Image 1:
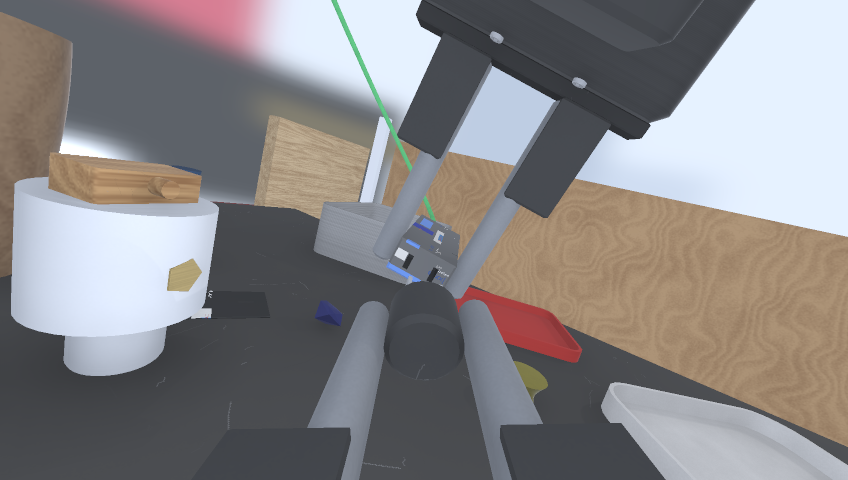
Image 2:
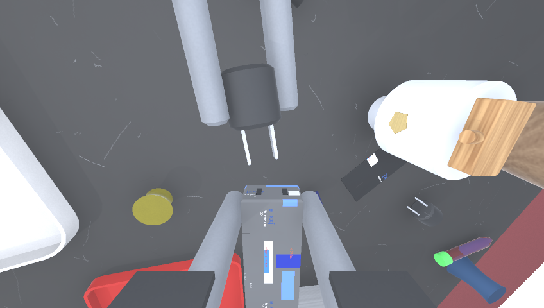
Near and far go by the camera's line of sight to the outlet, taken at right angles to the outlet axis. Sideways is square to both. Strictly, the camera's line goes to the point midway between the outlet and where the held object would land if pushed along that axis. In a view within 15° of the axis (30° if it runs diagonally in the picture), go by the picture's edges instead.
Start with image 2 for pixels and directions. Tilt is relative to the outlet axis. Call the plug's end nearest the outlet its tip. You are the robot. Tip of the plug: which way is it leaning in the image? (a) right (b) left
a
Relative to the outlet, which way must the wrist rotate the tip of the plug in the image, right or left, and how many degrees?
Left, 9.4 degrees
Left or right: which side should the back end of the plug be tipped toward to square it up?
Right
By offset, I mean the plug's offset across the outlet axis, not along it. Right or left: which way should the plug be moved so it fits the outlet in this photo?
right
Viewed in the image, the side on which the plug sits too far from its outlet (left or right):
Left
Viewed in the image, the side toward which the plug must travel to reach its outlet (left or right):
Right
